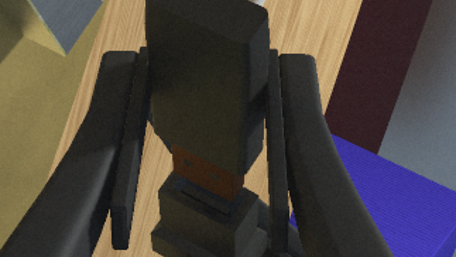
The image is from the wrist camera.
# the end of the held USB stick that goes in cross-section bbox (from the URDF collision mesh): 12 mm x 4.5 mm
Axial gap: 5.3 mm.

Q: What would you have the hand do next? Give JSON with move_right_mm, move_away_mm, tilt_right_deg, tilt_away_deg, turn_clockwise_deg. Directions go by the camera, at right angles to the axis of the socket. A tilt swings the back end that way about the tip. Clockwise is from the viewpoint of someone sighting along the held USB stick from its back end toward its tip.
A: {"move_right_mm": -0.1, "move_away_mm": 0.0, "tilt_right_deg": 0, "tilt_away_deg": 0, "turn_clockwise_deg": 0}
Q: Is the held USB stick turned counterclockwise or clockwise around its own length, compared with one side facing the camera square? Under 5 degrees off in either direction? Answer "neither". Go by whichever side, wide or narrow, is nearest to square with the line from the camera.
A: clockwise
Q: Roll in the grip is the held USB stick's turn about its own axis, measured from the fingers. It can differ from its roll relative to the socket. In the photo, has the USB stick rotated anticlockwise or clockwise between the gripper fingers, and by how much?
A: It has rotated 29° clockwise between the fingers.
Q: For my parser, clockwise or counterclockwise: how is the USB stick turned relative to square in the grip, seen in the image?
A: clockwise
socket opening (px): (208, 193)
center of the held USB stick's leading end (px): (208, 177)
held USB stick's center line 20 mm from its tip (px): (207, 112)
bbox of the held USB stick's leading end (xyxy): [172, 153, 244, 203]
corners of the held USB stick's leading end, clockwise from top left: (185, 153), (244, 183), (231, 203), (172, 172)
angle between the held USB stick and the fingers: 66 degrees
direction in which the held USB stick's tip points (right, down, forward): [0.02, 0.62, 0.78]
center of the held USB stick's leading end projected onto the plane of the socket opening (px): (208, 193)
